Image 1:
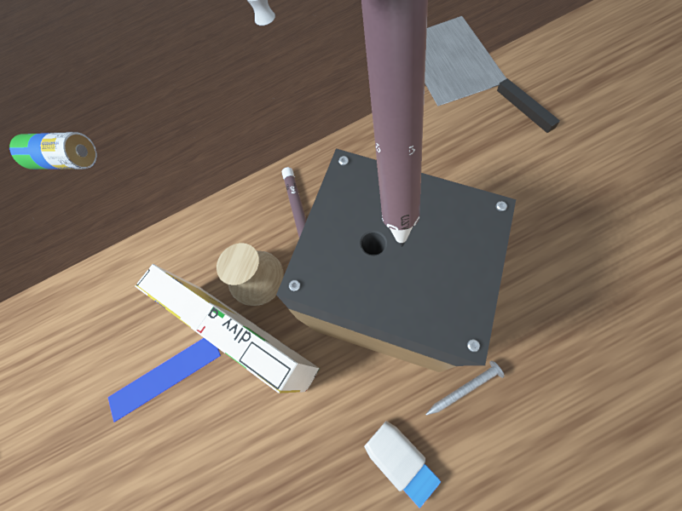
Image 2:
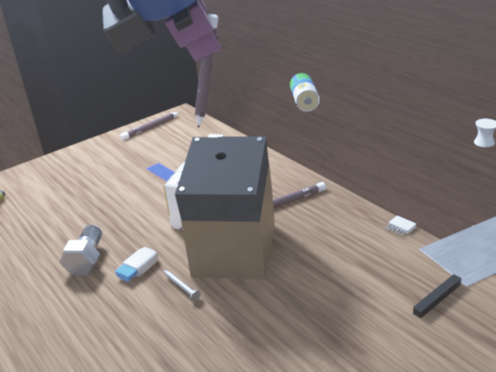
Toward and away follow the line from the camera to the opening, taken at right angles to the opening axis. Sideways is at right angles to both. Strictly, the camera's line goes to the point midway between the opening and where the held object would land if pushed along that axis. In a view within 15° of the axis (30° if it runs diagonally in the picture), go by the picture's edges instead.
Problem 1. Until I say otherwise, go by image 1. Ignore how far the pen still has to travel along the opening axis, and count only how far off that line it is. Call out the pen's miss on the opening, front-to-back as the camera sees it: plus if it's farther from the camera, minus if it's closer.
-13 mm

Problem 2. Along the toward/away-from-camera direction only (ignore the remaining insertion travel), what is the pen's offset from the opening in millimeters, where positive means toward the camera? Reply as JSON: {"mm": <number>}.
{"mm": 13}

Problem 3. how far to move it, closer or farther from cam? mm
farther, 13 mm

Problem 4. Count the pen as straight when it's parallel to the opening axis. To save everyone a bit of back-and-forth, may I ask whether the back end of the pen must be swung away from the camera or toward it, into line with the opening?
Toward

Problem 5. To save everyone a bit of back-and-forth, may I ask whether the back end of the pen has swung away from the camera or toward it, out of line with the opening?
Away

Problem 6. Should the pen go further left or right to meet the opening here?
left

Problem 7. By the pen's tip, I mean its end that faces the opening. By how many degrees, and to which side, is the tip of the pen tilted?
15° to the right
